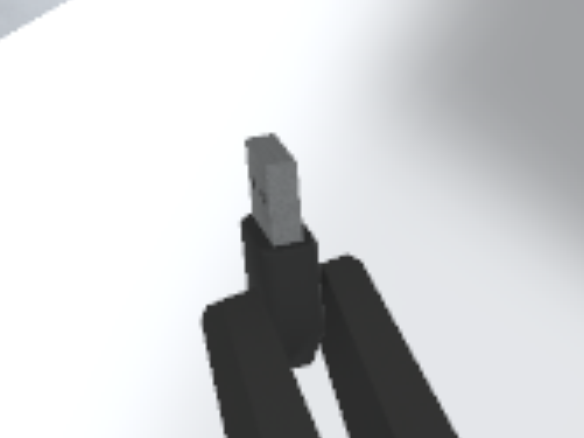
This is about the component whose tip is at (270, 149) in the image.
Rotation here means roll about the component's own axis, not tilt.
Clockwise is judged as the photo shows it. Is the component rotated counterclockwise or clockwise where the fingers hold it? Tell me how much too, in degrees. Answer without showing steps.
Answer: clockwise, 18°

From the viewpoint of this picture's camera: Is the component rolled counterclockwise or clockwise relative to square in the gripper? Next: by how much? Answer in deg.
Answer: clockwise, 18°

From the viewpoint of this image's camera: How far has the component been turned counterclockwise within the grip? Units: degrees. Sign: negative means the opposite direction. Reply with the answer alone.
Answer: -18
